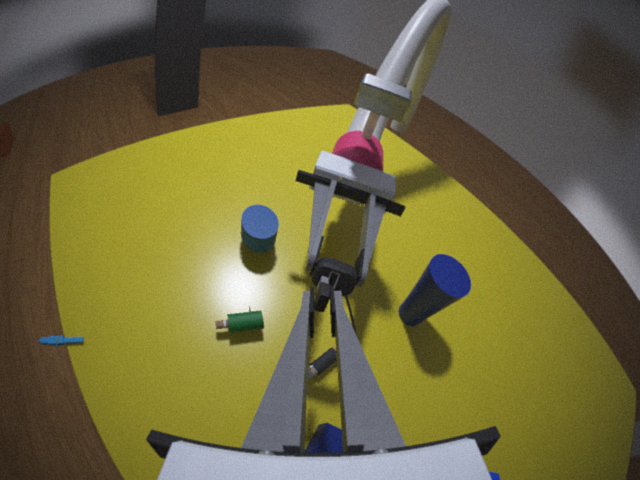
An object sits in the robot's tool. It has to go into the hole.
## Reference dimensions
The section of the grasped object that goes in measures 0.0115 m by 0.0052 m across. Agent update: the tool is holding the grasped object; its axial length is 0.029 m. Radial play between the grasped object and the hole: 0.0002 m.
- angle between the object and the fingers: 1.1°
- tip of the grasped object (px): [322, 283]
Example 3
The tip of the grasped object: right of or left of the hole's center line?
left
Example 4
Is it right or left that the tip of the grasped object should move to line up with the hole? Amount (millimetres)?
7 mm right
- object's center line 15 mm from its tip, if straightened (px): [321, 291]
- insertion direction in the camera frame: [0.07, -0.26, 0.96]
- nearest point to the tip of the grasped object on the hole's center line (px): [332, 283]
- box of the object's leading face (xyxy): [316, 275, 328, 290]
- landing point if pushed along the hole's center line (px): [323, 279]
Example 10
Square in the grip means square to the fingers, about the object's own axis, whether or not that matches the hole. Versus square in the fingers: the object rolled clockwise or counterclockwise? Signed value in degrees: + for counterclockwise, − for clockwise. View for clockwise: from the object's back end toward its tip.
-20.5
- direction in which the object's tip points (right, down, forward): [0.02, -0.32, 0.95]
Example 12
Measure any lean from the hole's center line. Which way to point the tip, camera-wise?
Away from the camera.
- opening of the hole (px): [332, 280]
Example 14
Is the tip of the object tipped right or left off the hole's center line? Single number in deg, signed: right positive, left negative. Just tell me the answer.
-3.6
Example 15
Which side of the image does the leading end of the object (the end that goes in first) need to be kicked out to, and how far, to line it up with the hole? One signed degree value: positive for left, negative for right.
-3.6°
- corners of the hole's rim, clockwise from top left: [331, 272], [338, 274], [333, 287], [326, 285]
